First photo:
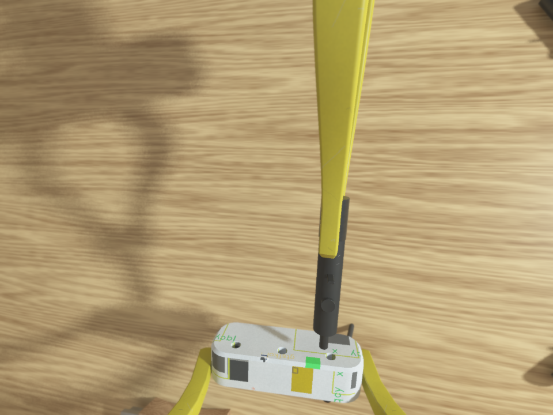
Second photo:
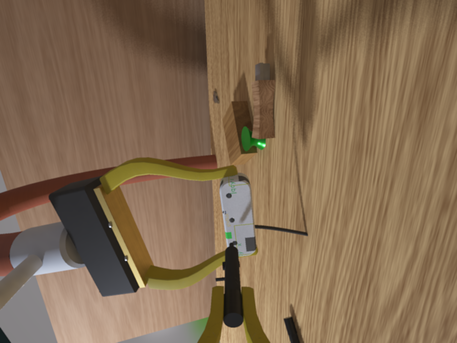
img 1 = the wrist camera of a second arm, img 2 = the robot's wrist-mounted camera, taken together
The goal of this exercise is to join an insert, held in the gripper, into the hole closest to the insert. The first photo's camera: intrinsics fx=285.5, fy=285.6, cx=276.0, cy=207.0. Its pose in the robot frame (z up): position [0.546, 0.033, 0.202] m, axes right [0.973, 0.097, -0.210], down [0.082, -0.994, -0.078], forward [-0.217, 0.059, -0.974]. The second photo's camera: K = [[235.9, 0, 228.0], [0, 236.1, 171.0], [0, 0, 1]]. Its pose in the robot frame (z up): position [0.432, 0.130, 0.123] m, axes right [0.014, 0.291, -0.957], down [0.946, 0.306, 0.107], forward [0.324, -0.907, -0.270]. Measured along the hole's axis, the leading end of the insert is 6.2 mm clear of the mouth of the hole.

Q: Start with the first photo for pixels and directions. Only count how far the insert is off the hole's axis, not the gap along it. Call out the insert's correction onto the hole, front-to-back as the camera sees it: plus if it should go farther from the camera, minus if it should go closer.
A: +2.8 mm
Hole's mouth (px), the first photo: [330, 356]
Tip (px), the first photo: [323, 346]
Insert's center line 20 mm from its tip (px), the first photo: [326, 303]
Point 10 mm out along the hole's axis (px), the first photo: [332, 335]
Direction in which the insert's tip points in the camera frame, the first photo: [-0.03, 0.97, 0.22]
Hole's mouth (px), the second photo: [234, 243]
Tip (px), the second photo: [231, 244]
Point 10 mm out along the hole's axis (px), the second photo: [235, 251]
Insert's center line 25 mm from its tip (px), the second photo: [232, 267]
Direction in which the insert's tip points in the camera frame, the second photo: [0.00, -0.32, 0.95]
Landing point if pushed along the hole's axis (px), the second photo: [231, 239]
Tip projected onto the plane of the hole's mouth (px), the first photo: [322, 359]
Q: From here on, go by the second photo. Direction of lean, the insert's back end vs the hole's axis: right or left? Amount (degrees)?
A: 0.0 degrees
